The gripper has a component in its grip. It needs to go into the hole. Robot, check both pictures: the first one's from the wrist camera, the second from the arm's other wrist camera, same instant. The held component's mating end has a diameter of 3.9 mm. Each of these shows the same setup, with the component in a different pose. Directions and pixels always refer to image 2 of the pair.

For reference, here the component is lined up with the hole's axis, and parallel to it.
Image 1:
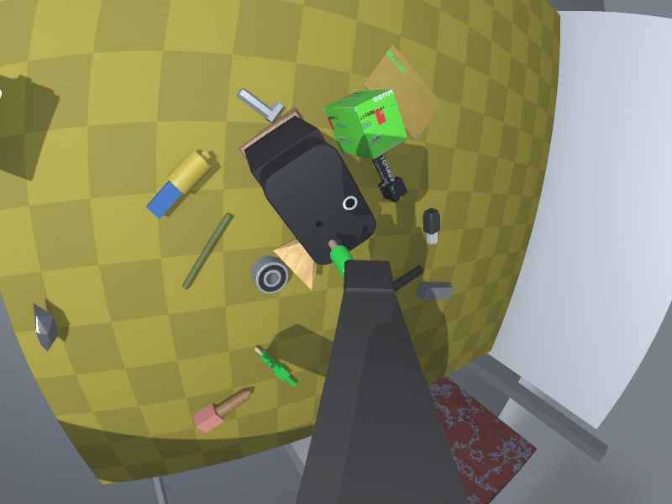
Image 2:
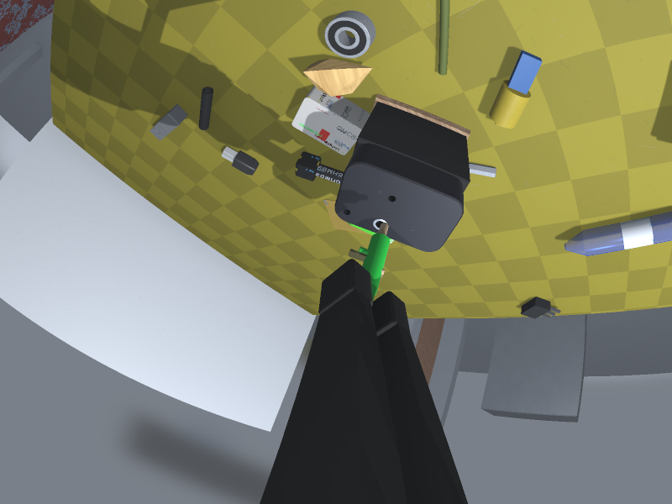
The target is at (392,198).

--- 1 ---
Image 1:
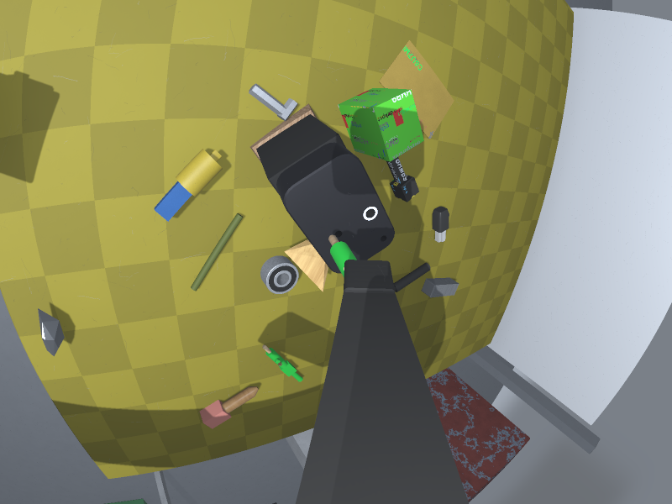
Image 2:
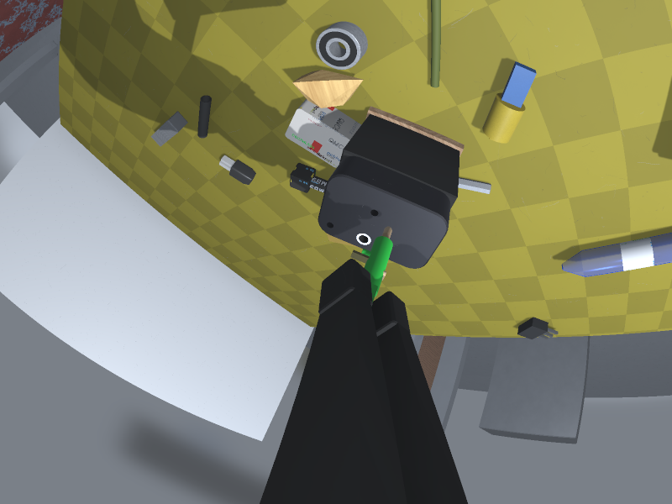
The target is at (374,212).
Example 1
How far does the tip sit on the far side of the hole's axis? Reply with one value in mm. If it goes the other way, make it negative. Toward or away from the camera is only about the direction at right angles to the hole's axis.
-3.3
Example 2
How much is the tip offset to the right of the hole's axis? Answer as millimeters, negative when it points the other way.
9.5
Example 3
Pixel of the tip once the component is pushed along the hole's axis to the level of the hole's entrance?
(393,214)
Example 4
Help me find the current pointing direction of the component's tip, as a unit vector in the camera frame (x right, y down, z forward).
[0.33, -0.67, 0.66]

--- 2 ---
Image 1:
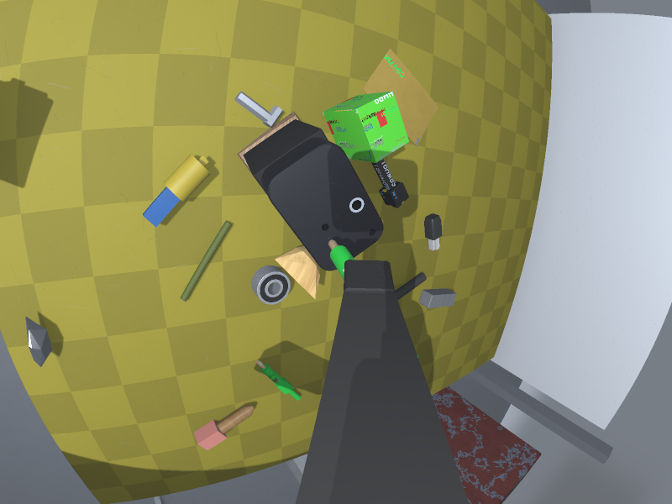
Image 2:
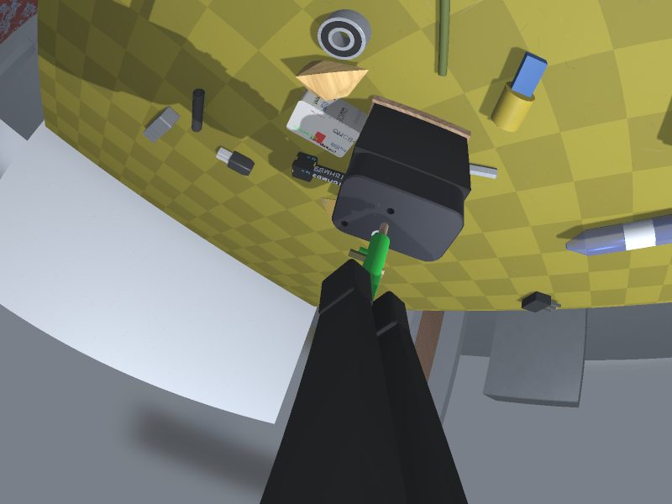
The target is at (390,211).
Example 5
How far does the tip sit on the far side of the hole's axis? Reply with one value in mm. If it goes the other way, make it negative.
-2.5
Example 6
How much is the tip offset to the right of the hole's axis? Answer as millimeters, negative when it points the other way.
-1.1
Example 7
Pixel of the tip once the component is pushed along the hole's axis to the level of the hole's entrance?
(389,207)
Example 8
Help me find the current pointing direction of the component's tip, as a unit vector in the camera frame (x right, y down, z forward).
[0.29, -0.71, 0.64]

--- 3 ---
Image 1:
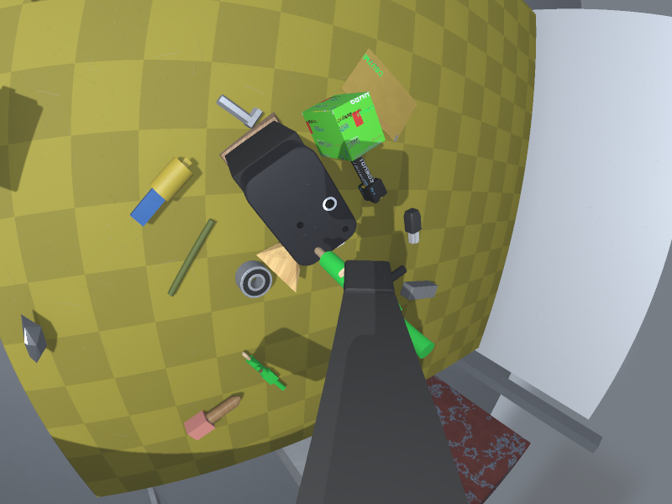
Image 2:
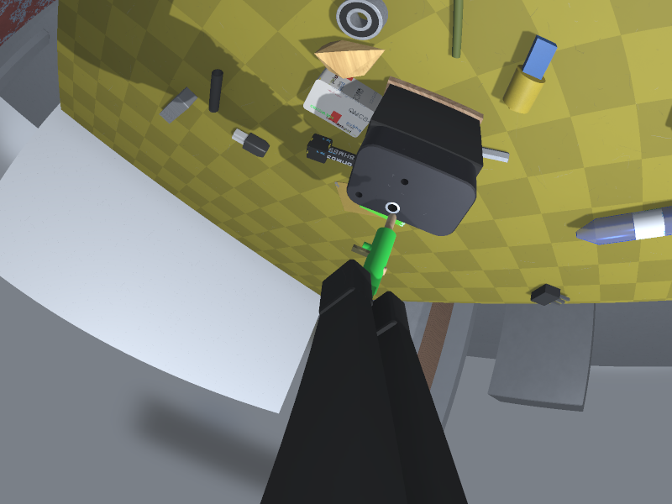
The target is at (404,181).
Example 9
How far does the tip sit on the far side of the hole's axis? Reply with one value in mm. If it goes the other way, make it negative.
-0.4
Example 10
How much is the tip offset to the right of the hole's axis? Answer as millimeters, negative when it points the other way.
-1.0
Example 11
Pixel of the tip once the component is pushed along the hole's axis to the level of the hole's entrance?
(402,180)
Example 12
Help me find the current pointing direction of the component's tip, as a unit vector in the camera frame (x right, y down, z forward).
[0.36, -0.79, 0.49]

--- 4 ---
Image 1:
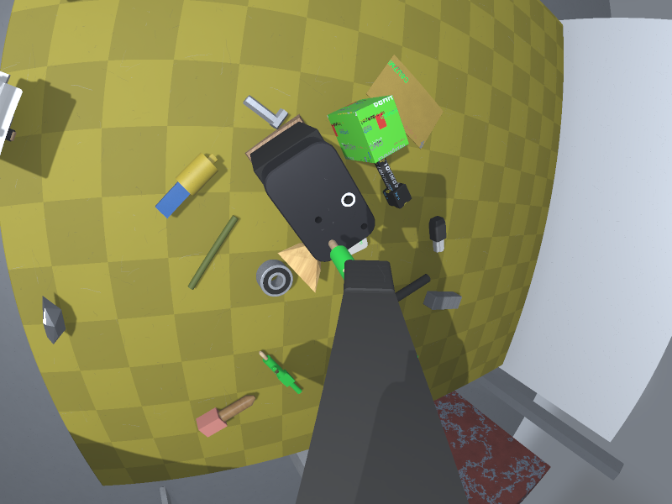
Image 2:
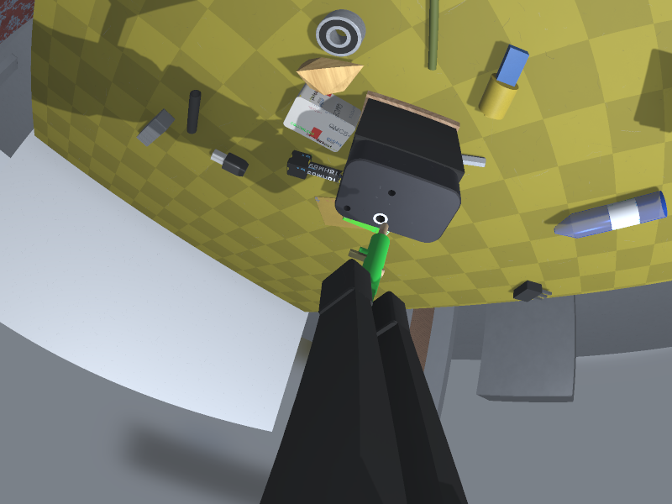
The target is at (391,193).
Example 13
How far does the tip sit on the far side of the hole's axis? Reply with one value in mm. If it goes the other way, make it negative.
-0.9
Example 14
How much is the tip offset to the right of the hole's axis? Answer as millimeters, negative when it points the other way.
-1.0
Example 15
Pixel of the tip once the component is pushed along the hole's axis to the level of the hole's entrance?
(390,191)
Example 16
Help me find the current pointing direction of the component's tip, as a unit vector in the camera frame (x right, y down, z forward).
[0.29, -0.71, 0.64]

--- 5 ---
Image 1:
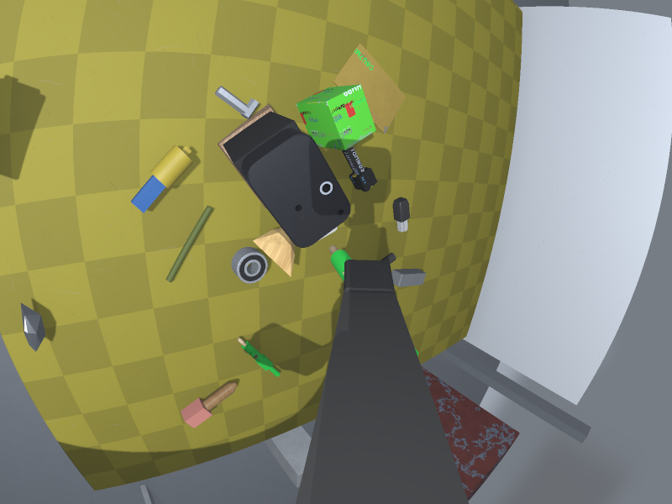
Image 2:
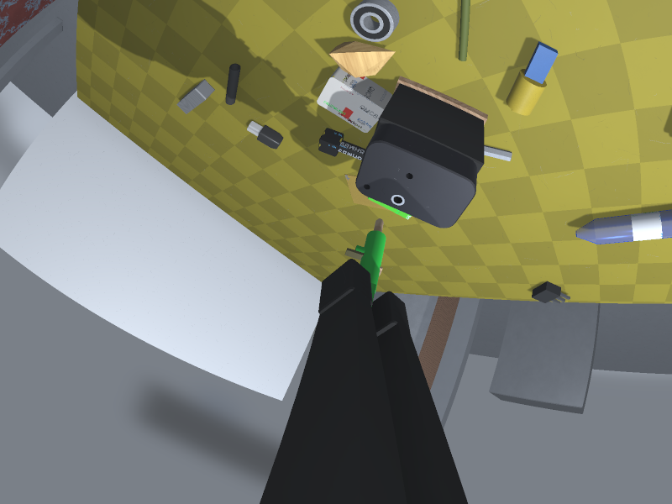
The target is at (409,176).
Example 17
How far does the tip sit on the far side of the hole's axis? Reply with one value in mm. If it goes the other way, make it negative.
-0.2
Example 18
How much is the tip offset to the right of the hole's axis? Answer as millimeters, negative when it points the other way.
-6.5
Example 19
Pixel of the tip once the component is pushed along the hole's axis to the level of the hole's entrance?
(398,171)
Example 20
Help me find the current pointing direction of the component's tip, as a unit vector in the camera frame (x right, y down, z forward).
[0.24, -0.74, 0.62]
